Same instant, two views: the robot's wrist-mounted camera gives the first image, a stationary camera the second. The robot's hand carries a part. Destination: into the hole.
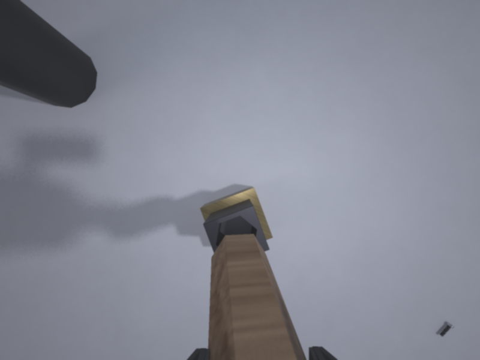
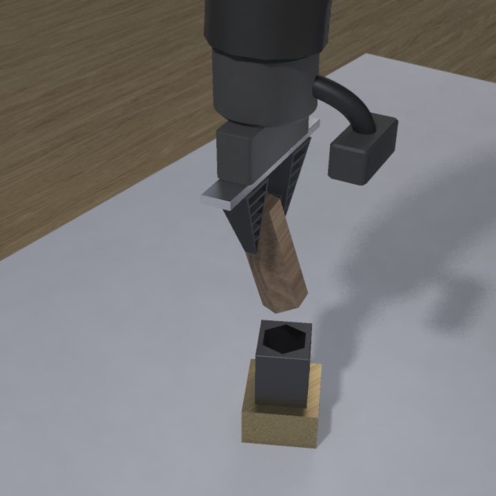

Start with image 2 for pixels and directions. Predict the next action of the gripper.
Swing the part's tail end 16.1 deg right, pivoting on its tip. Roll it 20.6 deg counterclockwise, as seen from its tail end. Move the part 1.7 mm away from the camera. Then push it straight in.
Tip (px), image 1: (239, 255)
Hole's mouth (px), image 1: (236, 237)
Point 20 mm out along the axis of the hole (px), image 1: (236, 246)
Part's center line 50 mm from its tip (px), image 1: (255, 347)
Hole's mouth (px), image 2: (284, 338)
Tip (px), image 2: (285, 299)
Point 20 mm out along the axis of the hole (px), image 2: (285, 317)
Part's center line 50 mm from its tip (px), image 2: (266, 240)
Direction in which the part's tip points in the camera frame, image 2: [0.27, 0.83, 0.49]
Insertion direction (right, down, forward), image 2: [0.00, 0.85, 0.53]
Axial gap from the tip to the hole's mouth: 37.0 mm
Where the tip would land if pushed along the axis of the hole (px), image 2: (284, 340)
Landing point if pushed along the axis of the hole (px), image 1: (238, 236)
